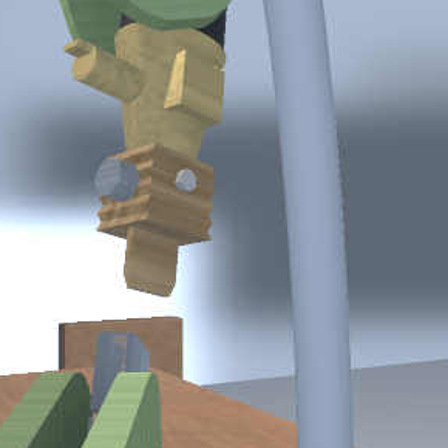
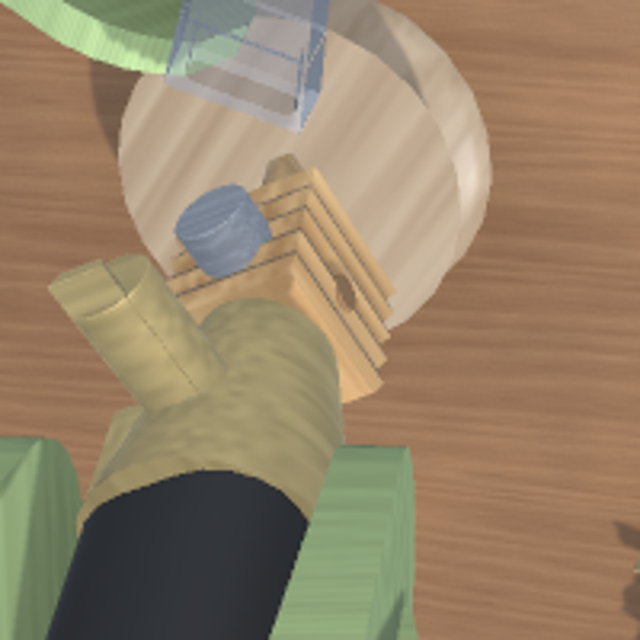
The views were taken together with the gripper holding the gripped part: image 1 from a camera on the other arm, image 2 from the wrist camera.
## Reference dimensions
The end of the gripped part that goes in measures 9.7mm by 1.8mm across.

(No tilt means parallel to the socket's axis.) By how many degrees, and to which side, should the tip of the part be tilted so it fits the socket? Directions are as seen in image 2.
4° to the left

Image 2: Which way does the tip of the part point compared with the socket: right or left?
Right

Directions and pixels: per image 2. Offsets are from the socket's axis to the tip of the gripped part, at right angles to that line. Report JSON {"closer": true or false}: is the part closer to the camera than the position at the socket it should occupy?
{"closer": false}

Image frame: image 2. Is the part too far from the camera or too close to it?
Too far from the camera, by 3.1 mm.

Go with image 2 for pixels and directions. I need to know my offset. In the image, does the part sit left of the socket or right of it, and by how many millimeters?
Right of it, 6.4 mm

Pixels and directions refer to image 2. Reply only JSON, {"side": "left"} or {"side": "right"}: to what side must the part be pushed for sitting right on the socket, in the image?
{"side": "left"}

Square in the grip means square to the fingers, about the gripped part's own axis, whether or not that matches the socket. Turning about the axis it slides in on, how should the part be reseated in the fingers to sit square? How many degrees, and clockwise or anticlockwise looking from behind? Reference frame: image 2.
26 degrees clockwise

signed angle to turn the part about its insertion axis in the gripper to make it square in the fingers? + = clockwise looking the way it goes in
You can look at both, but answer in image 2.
+26°

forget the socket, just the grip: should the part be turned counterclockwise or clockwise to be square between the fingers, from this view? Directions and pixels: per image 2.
clockwise

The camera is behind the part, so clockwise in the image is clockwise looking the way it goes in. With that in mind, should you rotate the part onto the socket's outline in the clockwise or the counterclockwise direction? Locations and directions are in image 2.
Rotate it in the counterclockwise direction.

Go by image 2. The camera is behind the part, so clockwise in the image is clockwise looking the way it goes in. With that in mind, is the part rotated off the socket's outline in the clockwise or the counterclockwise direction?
It's rotated off in the clockwise direction.

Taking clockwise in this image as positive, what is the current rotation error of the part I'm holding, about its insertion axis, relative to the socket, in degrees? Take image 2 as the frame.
+38°
